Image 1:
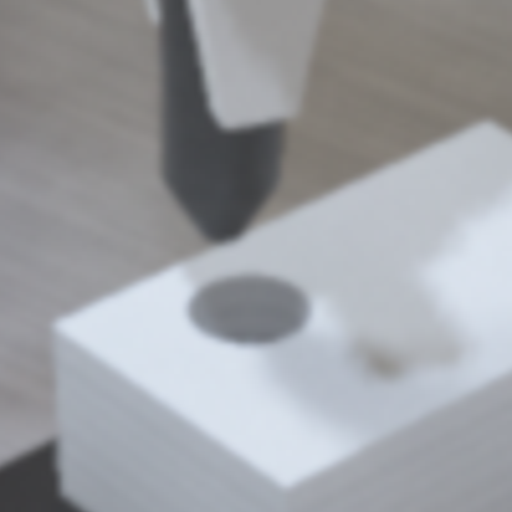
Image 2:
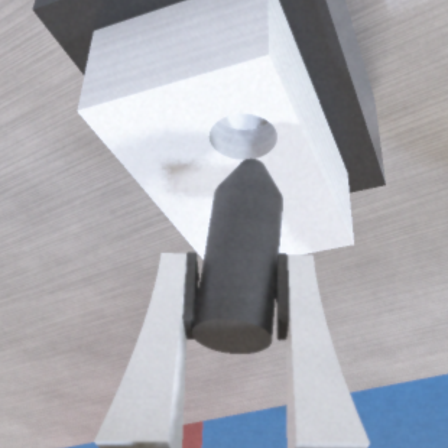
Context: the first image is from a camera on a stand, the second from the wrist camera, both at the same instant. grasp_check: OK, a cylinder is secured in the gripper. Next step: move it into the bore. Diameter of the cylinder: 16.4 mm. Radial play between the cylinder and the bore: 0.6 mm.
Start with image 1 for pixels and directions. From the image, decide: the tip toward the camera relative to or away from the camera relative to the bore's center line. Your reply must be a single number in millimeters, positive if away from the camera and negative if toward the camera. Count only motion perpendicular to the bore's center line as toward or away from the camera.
+1
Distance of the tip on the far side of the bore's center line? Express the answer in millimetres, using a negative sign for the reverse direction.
+1
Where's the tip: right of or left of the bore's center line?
left
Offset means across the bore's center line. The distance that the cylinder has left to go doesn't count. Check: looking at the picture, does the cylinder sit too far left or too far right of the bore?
Too far left
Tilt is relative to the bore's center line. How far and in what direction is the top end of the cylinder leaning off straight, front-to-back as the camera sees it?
5° toward the camera
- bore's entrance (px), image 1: [249, 309]
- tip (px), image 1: [221, 230]
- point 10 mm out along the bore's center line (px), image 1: [249, 249]
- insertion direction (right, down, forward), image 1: [0.01, 0.79, 0.61]
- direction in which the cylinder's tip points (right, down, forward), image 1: [0.00, 0.74, 0.67]
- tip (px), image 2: [252, 167]
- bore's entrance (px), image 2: [243, 137]
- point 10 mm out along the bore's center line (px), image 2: [242, 168]
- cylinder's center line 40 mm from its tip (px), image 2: [234, 314]
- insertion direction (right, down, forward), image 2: [0.00, -0.85, 0.53]
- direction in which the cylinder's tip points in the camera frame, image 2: [0.09, -0.84, 0.54]
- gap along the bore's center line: 12 mm
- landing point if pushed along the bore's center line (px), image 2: [252, 129]
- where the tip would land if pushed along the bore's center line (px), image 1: [222, 304]
